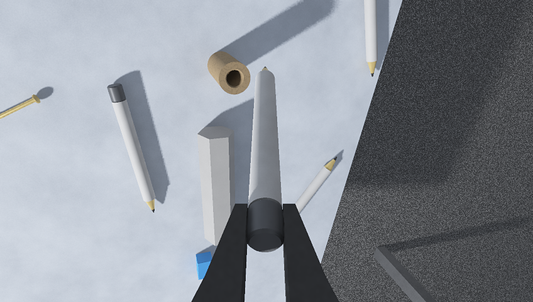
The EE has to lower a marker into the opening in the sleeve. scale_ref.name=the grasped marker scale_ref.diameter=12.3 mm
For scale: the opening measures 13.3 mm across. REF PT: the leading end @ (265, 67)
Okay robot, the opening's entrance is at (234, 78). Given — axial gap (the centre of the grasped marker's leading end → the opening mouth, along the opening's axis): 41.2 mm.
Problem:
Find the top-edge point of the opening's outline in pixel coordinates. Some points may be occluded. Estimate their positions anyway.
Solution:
(234, 70)
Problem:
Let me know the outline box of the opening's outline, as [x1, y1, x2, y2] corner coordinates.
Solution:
[226, 70, 242, 86]
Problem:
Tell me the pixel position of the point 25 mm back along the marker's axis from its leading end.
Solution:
(265, 83)
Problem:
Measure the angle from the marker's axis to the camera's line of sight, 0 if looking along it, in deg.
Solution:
23°
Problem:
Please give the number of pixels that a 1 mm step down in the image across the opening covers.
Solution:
1.2
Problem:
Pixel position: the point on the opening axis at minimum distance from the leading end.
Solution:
(248, 91)
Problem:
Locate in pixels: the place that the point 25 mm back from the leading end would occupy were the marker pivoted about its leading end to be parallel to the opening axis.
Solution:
(278, 75)
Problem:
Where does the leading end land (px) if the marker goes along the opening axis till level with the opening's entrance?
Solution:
(248, 57)
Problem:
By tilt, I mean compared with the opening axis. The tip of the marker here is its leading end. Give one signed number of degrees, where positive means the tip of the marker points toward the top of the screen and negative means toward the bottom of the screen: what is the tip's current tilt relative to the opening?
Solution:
12
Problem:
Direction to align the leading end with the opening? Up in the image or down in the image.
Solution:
Down
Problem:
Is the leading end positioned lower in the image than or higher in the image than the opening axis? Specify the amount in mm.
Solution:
Higher, 15.9 mm
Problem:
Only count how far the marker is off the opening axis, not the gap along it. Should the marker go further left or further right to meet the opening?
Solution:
left
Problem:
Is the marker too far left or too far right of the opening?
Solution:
right
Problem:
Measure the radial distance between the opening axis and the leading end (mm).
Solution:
19.8 mm
